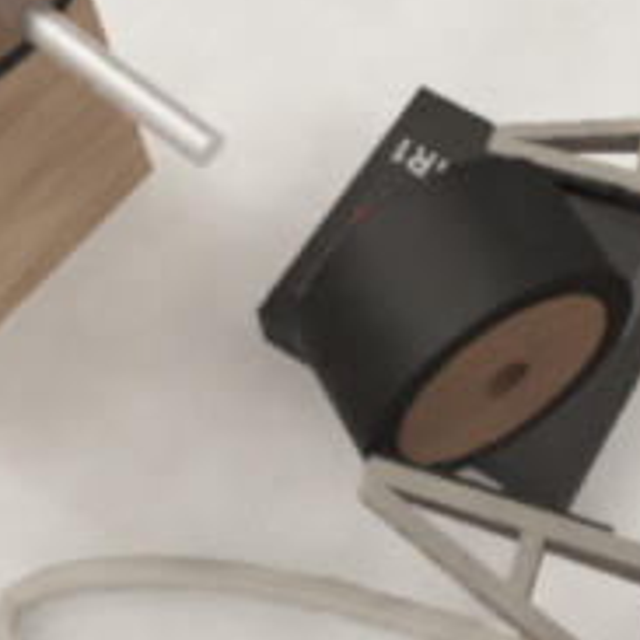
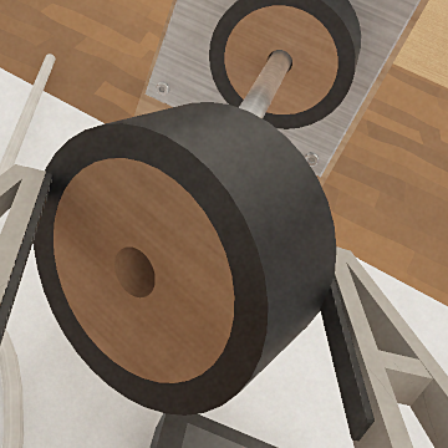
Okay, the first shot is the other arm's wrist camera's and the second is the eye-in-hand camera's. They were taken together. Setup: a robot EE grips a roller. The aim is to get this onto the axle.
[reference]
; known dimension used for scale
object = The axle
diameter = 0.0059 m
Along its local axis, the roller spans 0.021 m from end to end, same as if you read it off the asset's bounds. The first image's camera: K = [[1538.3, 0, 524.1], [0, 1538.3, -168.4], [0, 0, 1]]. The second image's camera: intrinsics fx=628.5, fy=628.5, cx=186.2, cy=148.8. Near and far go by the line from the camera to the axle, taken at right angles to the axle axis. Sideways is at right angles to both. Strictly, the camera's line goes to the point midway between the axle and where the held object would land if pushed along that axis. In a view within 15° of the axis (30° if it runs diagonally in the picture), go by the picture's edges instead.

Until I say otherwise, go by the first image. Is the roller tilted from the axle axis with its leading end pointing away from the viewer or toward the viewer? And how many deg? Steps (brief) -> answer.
If it were straight, the roller would be seen about 73° from end-on
It's seen about 63° from end-on
Its back end leans 73 - 63 = 10° toward the viewer, so its leading end points away from the viewer
Answer: 10° away

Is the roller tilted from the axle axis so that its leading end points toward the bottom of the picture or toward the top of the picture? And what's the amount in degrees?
18° up

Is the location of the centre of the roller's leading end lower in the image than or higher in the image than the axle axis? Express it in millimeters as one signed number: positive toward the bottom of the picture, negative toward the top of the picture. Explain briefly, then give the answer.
Leading end at (424, 257), axle at (210, 150)
Gap along the axis ≈ 36.5 mm
Pushed straight on, it lands at (230, 116)
Its miss has a component of 39.1 px toward the top of the picture
Scale that way ≈ 7.1 px/mm
Offset = 39.1 / 7.1 = 5.5 mm
Answer: -5.5
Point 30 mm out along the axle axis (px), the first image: (367, 267)
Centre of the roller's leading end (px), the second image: (218, 226)
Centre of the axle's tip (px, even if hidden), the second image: (238, 133)
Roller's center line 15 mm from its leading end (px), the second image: (161, 257)
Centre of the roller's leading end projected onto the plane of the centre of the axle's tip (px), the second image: (264, 131)

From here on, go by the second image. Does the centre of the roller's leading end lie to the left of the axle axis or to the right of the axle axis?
Right

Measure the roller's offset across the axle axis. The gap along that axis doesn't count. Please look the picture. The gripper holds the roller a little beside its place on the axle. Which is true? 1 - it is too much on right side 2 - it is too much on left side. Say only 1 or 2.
1
